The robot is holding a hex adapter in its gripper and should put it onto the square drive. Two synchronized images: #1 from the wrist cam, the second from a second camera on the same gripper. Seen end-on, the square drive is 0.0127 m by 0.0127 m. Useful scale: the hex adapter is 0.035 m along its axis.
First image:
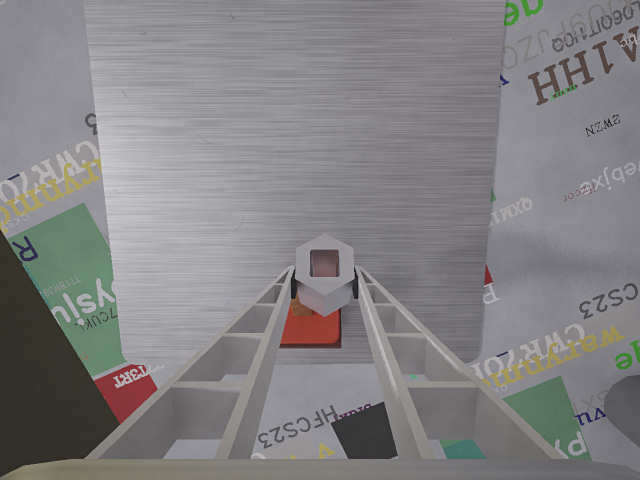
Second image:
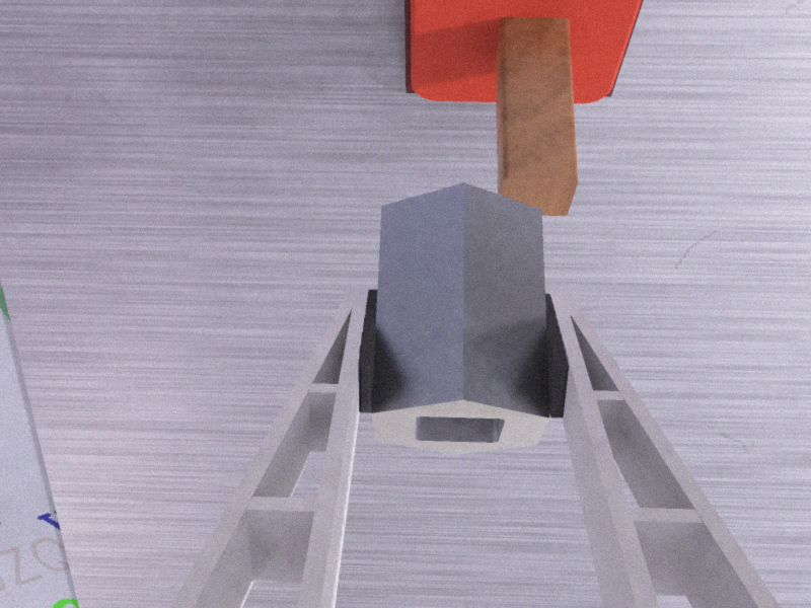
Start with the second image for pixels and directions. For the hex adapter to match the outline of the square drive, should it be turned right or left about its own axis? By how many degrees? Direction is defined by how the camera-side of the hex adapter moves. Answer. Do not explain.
0°
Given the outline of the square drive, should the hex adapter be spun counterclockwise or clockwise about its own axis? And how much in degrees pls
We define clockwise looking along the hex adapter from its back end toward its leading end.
0°
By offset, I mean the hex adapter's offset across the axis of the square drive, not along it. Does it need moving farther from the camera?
Yes.
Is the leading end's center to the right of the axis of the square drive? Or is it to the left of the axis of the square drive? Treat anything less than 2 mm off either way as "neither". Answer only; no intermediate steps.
left
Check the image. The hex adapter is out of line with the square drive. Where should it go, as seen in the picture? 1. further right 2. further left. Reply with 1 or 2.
1
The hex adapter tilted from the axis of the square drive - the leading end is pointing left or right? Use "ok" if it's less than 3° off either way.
ok
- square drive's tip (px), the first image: (300, 287)
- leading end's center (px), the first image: (324, 289)
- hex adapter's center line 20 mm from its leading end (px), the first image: (324, 275)
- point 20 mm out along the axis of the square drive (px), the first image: (297, 273)
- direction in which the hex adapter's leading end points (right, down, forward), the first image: [0.00, 0.46, 0.89]
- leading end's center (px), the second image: (459, 228)
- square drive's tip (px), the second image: (536, 197)
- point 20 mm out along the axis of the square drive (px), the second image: (540, 301)
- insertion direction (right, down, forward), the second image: [0.03, -0.92, 0.40]
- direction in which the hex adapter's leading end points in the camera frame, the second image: [0.03, -0.91, 0.41]
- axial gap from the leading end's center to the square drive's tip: 8.9 mm
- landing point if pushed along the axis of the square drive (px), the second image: (459, 183)
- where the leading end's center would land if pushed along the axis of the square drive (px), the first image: (324, 294)
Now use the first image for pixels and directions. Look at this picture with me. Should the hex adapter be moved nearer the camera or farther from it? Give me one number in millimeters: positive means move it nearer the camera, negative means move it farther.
-5.7 mm
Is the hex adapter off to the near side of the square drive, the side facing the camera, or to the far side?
near
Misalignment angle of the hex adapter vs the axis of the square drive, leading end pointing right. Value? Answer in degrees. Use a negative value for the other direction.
0
